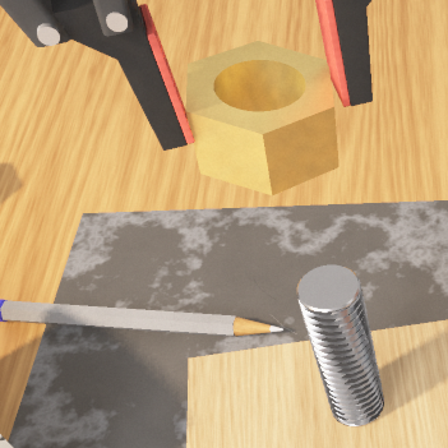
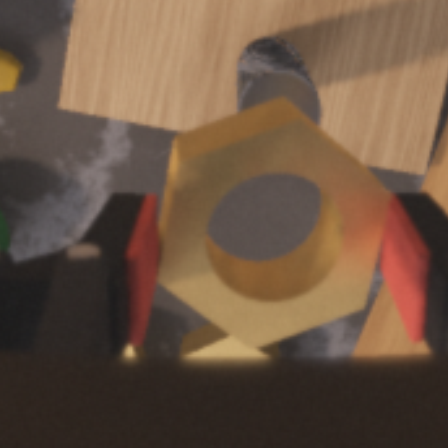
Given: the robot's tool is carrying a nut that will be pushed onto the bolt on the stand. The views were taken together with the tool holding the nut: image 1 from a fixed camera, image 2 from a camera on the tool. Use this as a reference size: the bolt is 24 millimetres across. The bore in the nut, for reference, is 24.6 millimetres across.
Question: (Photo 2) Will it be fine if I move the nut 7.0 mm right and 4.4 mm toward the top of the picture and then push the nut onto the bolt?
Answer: No. Tilt the nut's back end 6° left, pivoting on its leading end. Then make that move, and guide it straight on.

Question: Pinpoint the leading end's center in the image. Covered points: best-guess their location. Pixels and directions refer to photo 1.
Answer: (269, 147)

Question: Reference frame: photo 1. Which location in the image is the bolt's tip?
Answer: (328, 286)

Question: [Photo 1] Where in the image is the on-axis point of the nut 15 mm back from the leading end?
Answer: (262, 102)

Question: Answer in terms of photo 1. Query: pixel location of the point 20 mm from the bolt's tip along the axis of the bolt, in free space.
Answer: (318, 247)

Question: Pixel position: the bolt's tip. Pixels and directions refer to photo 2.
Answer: (279, 111)

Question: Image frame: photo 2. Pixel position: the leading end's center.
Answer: (260, 204)

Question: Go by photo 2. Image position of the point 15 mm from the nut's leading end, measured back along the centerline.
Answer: (271, 229)

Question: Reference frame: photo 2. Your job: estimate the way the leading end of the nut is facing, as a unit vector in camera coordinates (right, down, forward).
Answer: [-0.10, -0.15, 0.98]

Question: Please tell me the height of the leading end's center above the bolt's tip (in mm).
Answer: 67.5

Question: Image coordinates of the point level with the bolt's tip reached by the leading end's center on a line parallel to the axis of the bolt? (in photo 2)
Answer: (254, 127)

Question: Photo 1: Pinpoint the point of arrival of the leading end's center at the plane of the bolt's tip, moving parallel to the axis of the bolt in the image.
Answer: (312, 300)

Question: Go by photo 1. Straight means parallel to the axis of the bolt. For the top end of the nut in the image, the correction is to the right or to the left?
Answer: left

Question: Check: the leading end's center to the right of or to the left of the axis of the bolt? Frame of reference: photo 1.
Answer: Left
